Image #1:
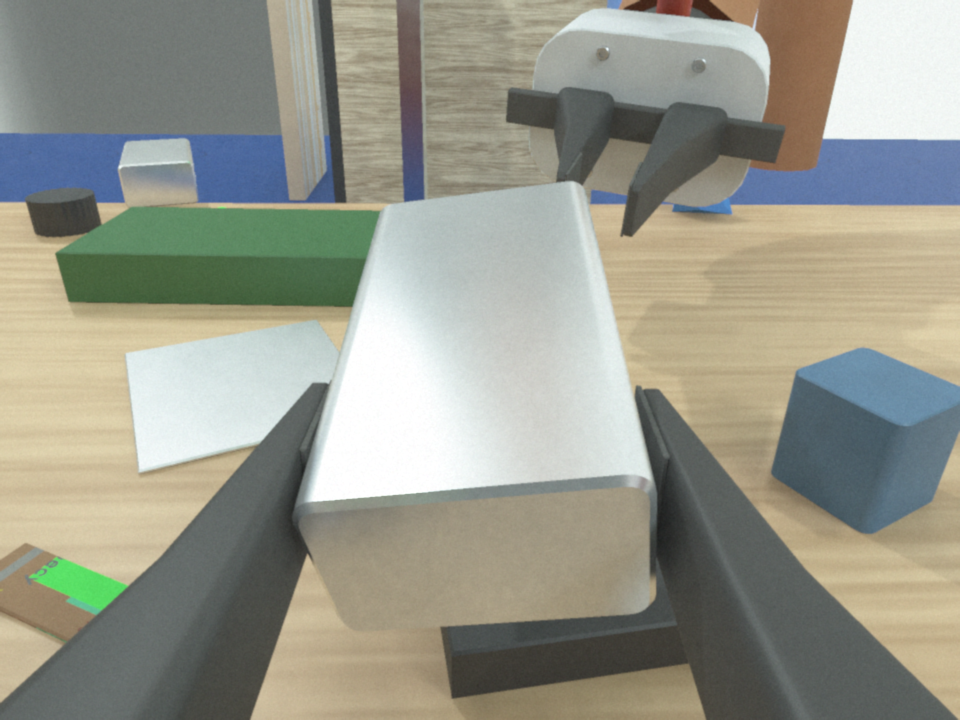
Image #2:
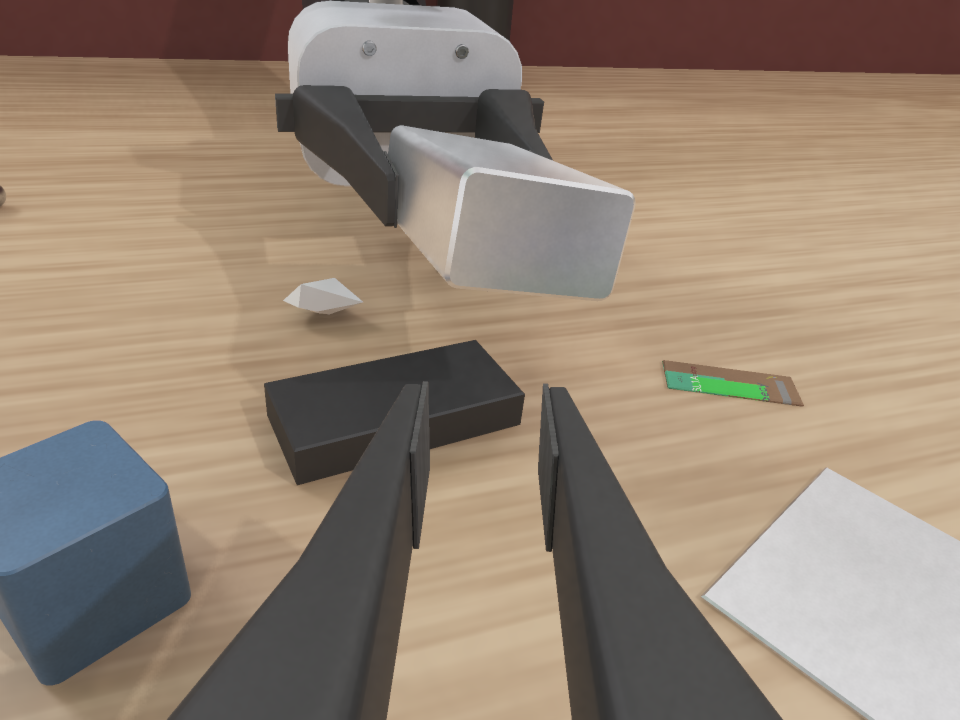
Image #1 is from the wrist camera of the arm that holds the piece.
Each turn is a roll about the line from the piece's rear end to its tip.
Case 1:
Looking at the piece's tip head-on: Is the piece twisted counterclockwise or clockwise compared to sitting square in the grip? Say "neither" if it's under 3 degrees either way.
clockwise
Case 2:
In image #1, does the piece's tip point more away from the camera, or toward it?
away
